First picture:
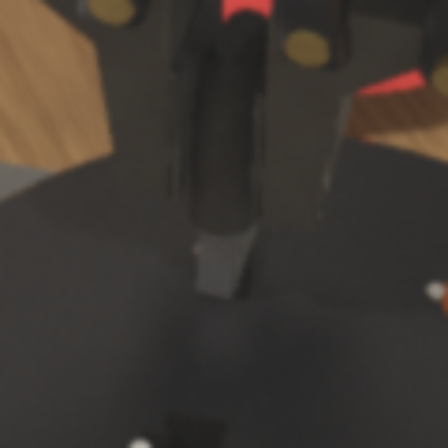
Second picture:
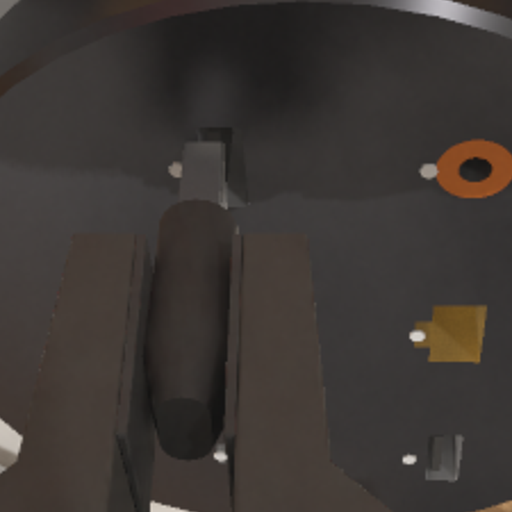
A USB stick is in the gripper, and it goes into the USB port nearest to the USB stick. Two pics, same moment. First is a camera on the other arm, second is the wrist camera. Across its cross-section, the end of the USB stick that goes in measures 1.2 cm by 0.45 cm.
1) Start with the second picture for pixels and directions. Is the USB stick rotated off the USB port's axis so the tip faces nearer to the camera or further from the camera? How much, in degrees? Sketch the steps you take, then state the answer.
Tip at (206, 181)
30 mm back along its center line: (189, 373)
If it were straight, that would be at (179, 385)
The difference has a component of 12.8 px nearer to the camera
At about 5.95 px/mm, that's 12.8 / 5.95 = 2.2 mm
Its tail end leans asin(2.2 / 30) = 4° that way, so its tip points further from the camera
=> Further, 4°

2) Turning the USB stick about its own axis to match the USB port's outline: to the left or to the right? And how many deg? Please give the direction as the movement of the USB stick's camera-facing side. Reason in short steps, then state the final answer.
Across its tip, its midline runs from (187, 181) to (225, 181)
Matched to the USB port, that would run from (187, 181) to (225, 180)
So it's rolled about 2° to the right
=> Left, 2°

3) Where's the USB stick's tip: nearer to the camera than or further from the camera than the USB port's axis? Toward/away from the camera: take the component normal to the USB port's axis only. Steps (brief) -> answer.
The second picture: tip at (206, 181), USB port at (223, 168)
The first picture: tip at (226, 261), USB port at (244, 258)
Let g be the gap along the axis, d the offset away from the second picture's camera, and s the offset to the right in the second picture
s ≈ -1.8 mm
In the second picture it looks 1.7 mm out along the axis: 0.68 g + 0.73 d + 0.01 s = 1.7
In the first picture it looks -0.3 mm out along the axis: 0.64 g - 0.71 d - 0.3 s = -0.3
Solving: g = 0.6 mm, d = 1.8 mm
=> Further

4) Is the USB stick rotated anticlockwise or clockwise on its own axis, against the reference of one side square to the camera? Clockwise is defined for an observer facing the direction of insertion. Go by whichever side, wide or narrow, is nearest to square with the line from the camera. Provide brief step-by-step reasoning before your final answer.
Across its tip, its midline runs from (187, 181) to (225, 181)
Square to the camera, that would run from (187, 179) to (225, 183)
So it's rolled about 7° anticlockwise
=> Anticlockwise
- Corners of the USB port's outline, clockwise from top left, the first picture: (236, 217), (276, 224), (254, 301), (212, 294)
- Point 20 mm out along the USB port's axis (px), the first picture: (245, 149)
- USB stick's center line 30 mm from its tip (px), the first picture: (239, 82)
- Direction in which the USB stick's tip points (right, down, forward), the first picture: [-0.07, 0.74, 0.67]
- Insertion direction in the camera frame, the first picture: [-0.02, 0.70, 0.71]
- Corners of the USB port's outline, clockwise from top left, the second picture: (196, 127), (241, 127), (249, 207), (206, 207)
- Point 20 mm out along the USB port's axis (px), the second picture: (208, 297)
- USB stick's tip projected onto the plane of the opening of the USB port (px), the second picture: (207, 177)
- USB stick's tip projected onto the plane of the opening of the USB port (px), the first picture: (226, 264)
